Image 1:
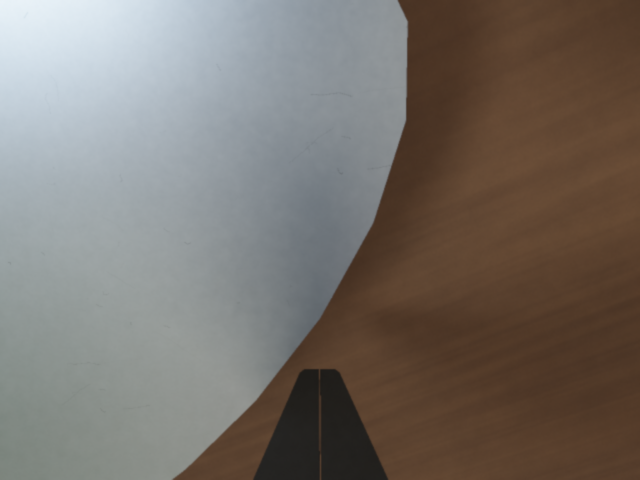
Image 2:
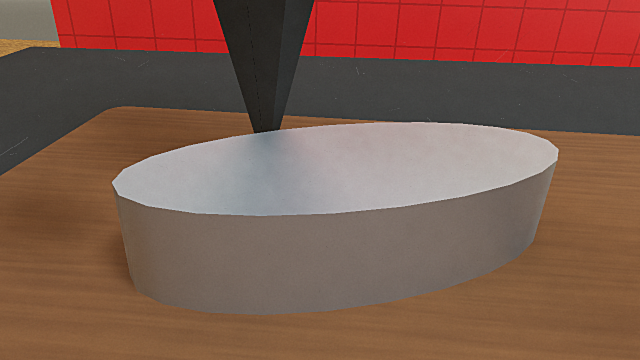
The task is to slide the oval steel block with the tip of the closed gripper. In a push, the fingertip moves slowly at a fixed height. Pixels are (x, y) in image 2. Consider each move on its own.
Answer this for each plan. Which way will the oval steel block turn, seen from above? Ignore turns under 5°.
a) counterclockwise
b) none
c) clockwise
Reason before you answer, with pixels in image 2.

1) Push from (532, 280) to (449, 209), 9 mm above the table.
Center of mass: (356, 202)
Looking along the push, its line passes 53 mm right of the center of mass.
Pushing on the right turns it counterclockwise.
Answer: a

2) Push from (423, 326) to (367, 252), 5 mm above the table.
Center of mass: (356, 202)
The line of the push goes through the center of mass.
That leaves almost no lever to turn it.
Answer: b

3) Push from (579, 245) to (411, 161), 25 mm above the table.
Center of mass: (356, 202)
Looking along the push, its line passes 50 mm right of the center of mass.
Pushing on the right turns it counterclockwise.
Answer: a
